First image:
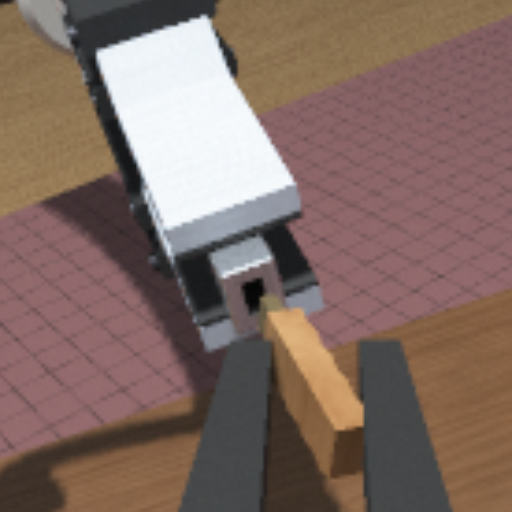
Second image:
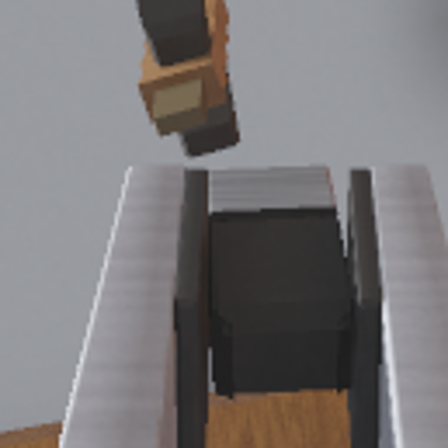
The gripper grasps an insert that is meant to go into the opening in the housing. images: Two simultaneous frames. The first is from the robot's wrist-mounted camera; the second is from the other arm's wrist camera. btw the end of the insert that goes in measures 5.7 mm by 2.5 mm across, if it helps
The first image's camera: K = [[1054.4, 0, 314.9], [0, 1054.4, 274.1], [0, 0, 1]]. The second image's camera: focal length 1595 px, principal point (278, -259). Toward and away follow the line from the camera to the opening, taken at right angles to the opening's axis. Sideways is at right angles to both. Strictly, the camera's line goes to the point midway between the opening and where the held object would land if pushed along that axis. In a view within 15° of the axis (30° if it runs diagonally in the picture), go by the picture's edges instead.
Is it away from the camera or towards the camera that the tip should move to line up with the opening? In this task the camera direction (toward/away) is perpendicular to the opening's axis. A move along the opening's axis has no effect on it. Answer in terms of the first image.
Away
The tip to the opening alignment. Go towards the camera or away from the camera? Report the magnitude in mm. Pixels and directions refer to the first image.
Away, 8.9 mm
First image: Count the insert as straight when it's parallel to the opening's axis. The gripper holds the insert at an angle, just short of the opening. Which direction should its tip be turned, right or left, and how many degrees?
Right, 2 degrees
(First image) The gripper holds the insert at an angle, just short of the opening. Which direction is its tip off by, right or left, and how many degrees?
Left, 2 degrees
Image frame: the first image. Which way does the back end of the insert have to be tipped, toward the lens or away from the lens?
Toward the lens
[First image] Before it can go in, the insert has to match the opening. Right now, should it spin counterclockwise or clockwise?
counterclockwise
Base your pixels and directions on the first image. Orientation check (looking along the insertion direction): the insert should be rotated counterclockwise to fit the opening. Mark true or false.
True
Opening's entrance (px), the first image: (255, 297)
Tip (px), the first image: (266, 309)
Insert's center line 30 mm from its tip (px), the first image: (343, 440)
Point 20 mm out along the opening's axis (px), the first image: (291, 365)
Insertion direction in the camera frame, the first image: [-0.32, -0.51, 0.80]
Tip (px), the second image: (179, 121)
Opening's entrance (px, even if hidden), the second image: (267, 206)
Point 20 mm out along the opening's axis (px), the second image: (254, 106)
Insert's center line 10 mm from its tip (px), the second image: (183, 80)
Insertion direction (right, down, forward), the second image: [0.08, 0.30, -0.95]
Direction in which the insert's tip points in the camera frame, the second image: [0.01, 0.26, -0.96]
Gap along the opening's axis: 16.0 mm
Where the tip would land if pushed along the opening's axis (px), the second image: (181, 203)
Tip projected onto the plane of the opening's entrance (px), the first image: (238, 257)
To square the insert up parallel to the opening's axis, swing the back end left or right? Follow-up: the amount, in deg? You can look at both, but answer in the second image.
Left, 4°
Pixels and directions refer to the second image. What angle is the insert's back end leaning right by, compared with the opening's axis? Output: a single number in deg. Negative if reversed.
+4
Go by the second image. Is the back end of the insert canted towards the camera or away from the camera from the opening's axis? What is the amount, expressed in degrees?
Away, 3°
